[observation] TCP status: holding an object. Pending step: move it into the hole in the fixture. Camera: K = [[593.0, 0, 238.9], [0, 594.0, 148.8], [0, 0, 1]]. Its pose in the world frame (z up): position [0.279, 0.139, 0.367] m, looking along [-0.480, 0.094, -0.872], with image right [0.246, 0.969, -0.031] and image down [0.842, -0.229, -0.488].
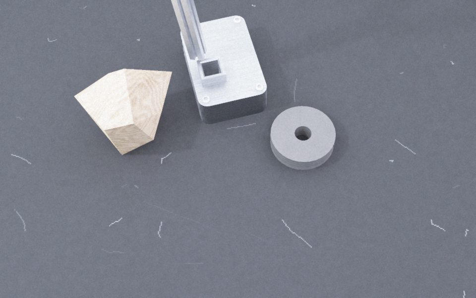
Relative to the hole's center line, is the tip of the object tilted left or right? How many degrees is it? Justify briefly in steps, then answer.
Tip at (198, 54)
50 mm back along its center line: (184, 6)
If it were straight, that would be at (191, 4)
The difference has a component of 7.1 px left
At about 1.58 px/mm, that's 7.1 / 1.58 = 4.5 mm
Its tail end leans asin(4.5 / 50) = 5° that way, so its tip points right
Answer: right, 5 degrees
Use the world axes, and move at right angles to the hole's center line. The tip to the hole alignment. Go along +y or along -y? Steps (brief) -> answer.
Move right ≈ 7.6 mm, along [0.11, 0.99, 0.00]
Move farther from the camera ≈ -11.5 mm, along [-0.99, 0.11, 0.00]
y: 7.6 × 0.99 + -11.5 × 0.11 = 6.3 mm
Answer: +y
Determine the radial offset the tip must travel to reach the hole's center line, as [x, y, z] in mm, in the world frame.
[12.3, 6.3, 0.0]
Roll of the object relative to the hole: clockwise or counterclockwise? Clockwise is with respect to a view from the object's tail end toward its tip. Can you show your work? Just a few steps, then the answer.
Across its tip, its midline runs from (191, 53) to (205, 55)
Matched to the hole, that would run from (191, 56) to (205, 52)
So it's rolled about 27° clockwise
Answer: clockwise
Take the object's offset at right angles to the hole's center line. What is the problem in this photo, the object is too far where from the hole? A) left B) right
A
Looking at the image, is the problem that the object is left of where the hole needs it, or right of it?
It's left of it.
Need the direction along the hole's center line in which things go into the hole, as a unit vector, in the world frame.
[0.00, 0.00, -1.00]
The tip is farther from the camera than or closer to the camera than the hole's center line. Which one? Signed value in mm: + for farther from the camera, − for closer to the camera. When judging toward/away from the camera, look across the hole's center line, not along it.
+11.5
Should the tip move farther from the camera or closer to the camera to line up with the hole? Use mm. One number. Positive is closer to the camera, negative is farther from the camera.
+11.5
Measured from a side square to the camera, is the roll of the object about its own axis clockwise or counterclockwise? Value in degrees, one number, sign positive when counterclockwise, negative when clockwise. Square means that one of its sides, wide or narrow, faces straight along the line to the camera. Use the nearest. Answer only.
-28
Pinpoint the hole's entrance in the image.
(211, 67)
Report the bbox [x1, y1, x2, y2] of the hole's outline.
[201, 58, 221, 75]
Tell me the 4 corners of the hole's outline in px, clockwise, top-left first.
(201, 62), (217, 58), (221, 72), (204, 75)
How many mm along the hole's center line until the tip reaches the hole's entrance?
1.4 mm
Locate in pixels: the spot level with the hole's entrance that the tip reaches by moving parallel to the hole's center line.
(198, 55)
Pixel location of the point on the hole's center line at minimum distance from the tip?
(211, 66)
